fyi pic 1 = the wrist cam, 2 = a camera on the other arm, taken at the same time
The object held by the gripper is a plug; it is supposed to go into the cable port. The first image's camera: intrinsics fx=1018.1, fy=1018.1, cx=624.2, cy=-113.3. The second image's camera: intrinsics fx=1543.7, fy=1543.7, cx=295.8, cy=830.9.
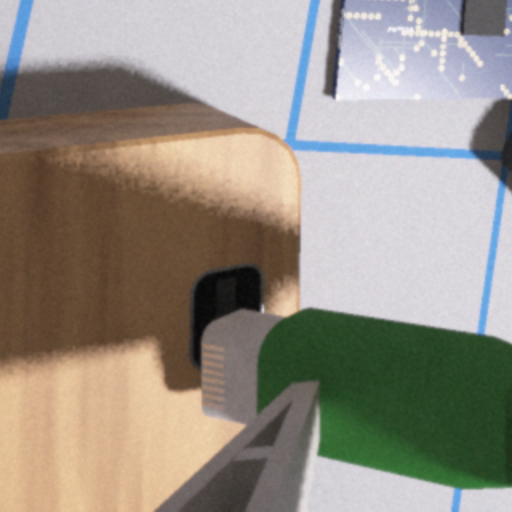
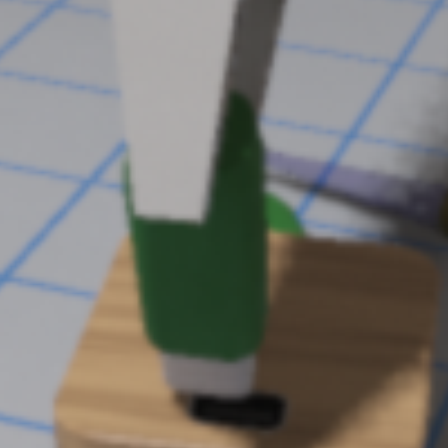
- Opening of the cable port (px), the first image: [227, 316]
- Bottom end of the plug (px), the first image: [225, 361]
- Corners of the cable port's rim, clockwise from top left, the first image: [193, 276], [261, 263], [260, 354], [192, 371]
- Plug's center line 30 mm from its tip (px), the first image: [428, 400]
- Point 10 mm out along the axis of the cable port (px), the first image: [252, 340]
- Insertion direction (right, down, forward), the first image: [-0.60, 0.05, 0.80]
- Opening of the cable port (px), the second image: [238, 408]
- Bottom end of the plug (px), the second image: [209, 366]
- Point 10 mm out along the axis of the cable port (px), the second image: [240, 334]
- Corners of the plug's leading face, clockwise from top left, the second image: [169, 333], [258, 344], [249, 400], [160, 389]
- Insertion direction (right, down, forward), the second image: [-0.06, 0.68, 0.73]
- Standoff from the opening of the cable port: 4.4 mm
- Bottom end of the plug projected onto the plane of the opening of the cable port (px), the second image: [209, 398]
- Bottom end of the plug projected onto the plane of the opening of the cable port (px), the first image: [214, 350]
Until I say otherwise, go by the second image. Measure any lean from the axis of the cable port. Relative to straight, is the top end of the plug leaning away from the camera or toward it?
It leans 28 degrees toward the camera.
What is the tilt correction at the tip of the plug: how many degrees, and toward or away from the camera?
28° toward the camera
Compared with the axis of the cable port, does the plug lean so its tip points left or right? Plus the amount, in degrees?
Right, 3°
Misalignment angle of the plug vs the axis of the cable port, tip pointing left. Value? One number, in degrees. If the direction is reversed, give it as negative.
-3
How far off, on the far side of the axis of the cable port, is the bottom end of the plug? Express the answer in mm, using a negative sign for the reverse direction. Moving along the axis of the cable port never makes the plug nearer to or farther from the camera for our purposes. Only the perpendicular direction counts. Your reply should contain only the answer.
+2.0
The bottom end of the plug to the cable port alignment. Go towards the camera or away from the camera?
Towards
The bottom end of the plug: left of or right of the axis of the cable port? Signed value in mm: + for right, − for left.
-3.7
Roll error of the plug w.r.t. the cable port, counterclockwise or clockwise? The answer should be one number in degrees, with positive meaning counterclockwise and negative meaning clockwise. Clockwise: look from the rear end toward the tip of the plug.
0
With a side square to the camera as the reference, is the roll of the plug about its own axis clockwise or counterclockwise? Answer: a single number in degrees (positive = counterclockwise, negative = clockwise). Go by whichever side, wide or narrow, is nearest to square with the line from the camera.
-12
